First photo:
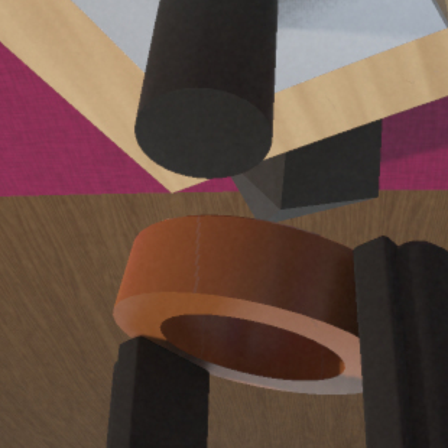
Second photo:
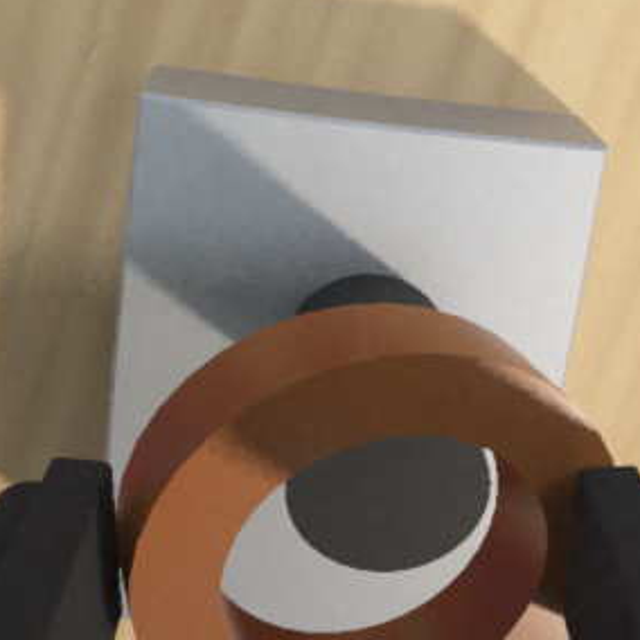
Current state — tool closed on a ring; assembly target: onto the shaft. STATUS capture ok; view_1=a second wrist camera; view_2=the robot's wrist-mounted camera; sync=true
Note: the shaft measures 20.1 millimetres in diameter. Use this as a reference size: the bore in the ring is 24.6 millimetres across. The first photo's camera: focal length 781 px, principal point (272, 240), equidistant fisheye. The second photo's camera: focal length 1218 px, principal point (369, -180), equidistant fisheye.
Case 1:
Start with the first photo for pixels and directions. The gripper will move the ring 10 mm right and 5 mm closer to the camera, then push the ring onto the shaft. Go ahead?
Not yet. That move goes the wrong way. Tilt the ring's rear end 9.5° right and 9.2° closer to the camera, pivoting on its leading end. Shift the ring 10 mm left and 5 mm closer to the camera. Then push it straight on.
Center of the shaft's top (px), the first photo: (203, 136)
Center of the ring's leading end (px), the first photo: (267, 281)
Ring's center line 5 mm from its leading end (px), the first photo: (259, 315)
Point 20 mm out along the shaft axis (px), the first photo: (190, 253)
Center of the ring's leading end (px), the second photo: (351, 512)
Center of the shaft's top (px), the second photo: (388, 491)
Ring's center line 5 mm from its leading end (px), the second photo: (369, 544)
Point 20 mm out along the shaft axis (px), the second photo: (405, 607)
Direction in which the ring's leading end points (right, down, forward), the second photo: [-0.28, 0.01, 0.96]
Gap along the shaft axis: 21 mm
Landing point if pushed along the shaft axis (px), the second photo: (341, 400)
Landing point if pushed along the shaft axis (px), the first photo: (272, 161)
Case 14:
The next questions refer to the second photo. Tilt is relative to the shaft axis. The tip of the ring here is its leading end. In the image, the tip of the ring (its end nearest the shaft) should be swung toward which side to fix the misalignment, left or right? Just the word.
right
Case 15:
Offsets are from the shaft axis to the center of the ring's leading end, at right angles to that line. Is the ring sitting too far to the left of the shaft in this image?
Yes
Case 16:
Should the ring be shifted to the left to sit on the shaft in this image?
No
